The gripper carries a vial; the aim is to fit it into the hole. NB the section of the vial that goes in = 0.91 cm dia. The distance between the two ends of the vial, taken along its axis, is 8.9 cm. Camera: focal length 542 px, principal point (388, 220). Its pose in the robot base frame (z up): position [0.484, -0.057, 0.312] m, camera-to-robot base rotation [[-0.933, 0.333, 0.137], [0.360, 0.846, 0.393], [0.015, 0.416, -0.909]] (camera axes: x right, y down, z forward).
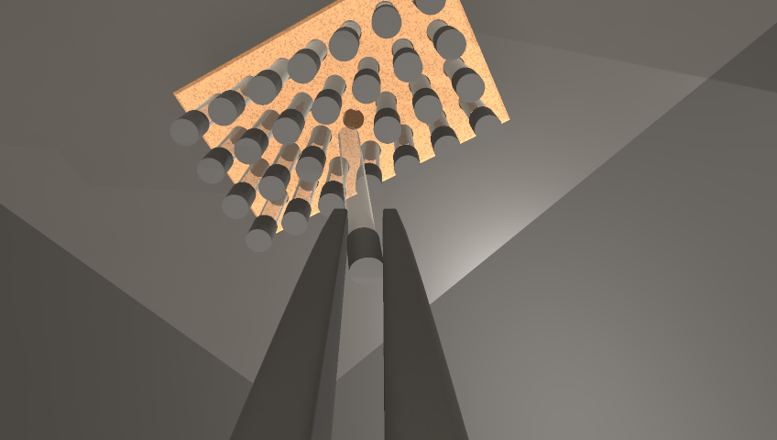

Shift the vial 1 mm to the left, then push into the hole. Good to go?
No. That move goes the wrong way. Tilt the vial's rear end 6° to the left and 12° toward the top of the picture, pivoting on its tip. Move the vial 1 mm to the right. Then push it straight in.
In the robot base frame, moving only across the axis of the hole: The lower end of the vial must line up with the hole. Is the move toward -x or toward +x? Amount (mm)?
-x, 1 mm
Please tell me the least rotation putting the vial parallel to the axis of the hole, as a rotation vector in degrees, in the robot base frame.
[13, 2, 0]
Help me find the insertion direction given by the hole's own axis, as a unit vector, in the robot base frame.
[0.00, 0.00, -1.00]
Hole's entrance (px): (353, 119)
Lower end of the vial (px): (348, 134)
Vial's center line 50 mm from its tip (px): (357, 198)
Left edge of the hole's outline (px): (342, 119)
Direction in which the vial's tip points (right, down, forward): [-0.12, -0.59, 0.80]
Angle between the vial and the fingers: 11°
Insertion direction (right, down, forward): [-0.02, -0.42, 0.91]
